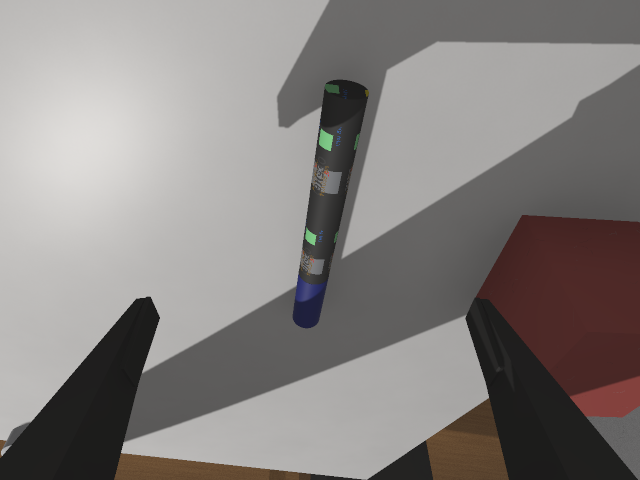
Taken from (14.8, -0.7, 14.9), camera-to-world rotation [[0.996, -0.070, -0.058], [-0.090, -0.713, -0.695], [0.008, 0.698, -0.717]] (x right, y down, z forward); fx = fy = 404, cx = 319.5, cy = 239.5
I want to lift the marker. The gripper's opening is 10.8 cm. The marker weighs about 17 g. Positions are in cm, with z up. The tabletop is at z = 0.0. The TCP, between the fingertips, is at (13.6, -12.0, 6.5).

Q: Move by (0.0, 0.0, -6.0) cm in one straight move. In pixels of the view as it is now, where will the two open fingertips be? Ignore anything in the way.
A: (193, 198) and (433, 199)

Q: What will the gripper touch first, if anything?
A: Nothing
